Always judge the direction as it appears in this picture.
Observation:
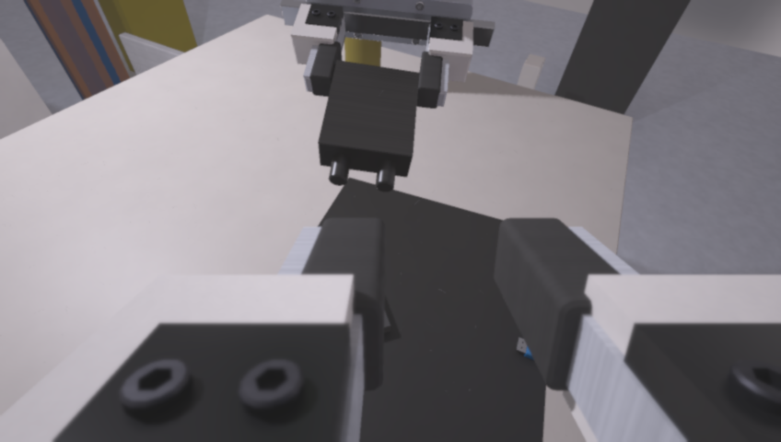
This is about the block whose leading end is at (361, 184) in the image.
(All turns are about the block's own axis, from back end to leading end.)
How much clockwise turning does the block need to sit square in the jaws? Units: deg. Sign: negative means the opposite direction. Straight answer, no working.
-4.0
